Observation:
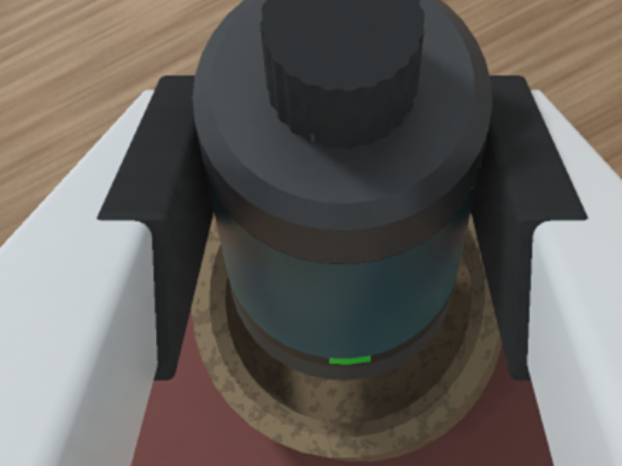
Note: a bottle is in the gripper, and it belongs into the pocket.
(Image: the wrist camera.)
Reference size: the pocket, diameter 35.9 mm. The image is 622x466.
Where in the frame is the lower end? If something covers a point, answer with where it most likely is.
(342, 272)

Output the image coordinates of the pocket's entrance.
(345, 290)

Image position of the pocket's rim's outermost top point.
(345, 168)

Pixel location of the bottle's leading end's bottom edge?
(342, 369)

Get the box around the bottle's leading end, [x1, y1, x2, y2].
[246, 184, 439, 369]

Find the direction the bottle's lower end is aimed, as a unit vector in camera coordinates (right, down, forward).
[0.00, 0.54, 0.84]

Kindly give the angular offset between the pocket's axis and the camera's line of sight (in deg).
11.3°

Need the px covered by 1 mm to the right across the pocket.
6.9

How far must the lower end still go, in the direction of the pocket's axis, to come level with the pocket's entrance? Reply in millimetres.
Hard to tell from nearly end-on: about 0 to 9 mm. A look from the side would help.

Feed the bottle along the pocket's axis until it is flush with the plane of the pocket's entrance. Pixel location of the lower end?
(345, 276)

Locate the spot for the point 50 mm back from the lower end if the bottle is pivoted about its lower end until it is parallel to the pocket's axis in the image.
(280, 192)

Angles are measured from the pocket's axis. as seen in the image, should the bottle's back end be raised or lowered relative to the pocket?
it should be lowered.

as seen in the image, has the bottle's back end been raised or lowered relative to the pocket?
it's been raised.

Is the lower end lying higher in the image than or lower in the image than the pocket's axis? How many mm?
Higher, 2.0 mm

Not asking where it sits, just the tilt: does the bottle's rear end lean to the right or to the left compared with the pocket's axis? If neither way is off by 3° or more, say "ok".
Right

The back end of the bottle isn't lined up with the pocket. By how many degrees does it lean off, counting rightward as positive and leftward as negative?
+7.2°
